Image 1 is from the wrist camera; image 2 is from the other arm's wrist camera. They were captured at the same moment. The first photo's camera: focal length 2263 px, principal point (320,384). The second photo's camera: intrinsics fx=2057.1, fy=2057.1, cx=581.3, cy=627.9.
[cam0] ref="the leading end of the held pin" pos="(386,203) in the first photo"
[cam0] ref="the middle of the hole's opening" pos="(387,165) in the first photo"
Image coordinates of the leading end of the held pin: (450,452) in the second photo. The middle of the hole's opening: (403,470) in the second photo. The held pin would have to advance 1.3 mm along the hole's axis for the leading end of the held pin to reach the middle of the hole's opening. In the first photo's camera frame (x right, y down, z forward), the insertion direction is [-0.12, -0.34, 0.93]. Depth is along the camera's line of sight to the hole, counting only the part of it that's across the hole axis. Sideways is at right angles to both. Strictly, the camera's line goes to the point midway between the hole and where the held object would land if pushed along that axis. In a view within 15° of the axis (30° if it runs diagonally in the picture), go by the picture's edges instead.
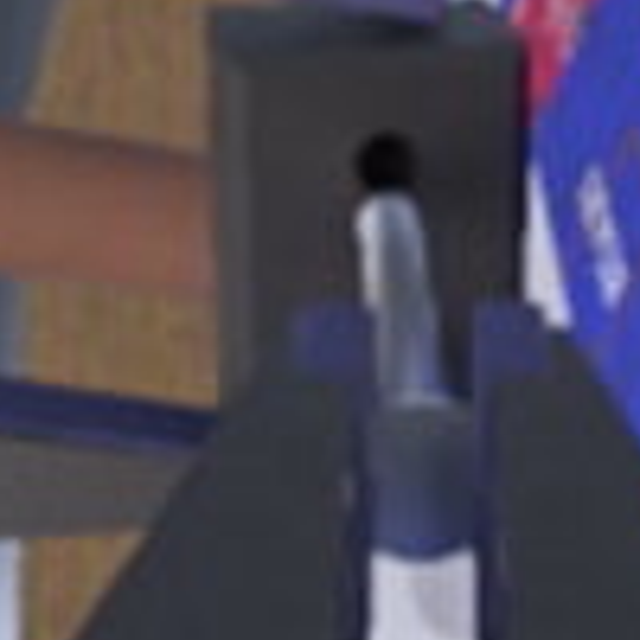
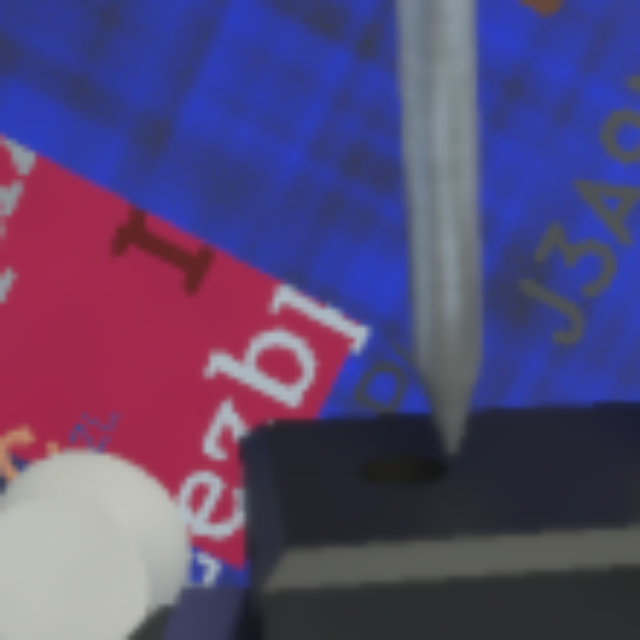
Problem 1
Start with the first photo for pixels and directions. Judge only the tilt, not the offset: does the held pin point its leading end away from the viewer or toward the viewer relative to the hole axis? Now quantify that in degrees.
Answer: Away, 4.8 deg
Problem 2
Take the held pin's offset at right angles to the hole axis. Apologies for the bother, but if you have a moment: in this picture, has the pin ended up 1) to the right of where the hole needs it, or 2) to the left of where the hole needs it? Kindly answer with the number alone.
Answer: 2
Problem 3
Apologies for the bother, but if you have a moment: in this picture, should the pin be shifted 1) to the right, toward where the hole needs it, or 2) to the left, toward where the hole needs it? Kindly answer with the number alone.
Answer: 1
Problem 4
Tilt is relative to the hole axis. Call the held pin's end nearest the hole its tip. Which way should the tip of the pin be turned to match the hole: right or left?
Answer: Left
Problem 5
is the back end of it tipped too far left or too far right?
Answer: left
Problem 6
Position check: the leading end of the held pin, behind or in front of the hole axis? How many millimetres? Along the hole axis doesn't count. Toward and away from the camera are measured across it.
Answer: Behind, 3 mm
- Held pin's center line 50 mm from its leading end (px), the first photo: (405,355)
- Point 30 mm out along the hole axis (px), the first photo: (438,251)
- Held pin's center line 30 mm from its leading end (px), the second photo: (437,44)
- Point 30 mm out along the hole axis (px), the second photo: (392,52)
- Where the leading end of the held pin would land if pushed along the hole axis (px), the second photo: (450,469)
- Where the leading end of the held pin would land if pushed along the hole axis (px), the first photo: (385,199)
